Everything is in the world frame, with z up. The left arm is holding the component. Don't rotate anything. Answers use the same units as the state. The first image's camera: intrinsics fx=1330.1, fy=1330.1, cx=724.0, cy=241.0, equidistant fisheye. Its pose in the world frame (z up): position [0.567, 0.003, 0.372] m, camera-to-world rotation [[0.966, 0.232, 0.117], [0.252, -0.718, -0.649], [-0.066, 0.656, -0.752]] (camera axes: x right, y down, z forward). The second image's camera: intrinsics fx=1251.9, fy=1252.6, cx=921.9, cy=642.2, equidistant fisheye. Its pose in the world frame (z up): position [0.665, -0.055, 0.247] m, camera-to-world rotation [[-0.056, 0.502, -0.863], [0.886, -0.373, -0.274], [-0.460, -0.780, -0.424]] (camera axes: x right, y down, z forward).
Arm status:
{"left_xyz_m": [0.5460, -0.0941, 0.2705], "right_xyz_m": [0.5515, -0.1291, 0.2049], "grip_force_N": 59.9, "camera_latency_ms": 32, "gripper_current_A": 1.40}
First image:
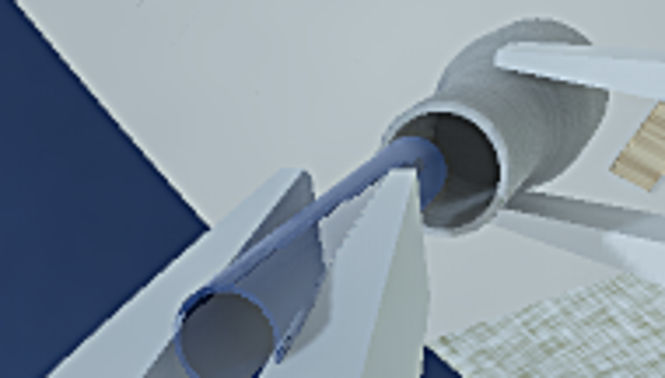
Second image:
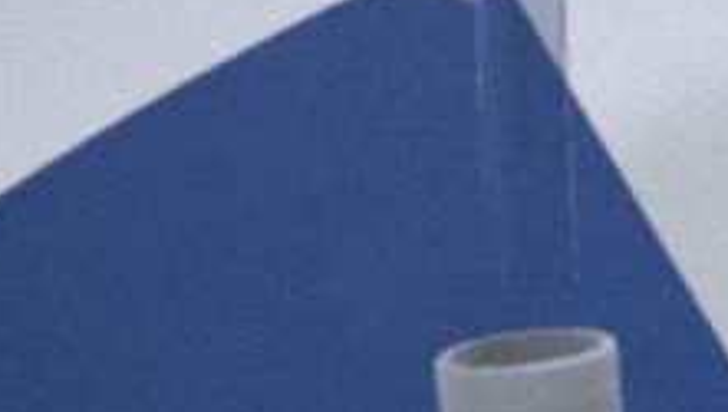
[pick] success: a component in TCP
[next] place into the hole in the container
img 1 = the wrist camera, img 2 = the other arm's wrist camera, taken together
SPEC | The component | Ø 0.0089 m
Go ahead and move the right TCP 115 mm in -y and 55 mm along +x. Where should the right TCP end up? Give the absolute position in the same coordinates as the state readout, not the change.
[0.6065, -0.2441, 0.2049]
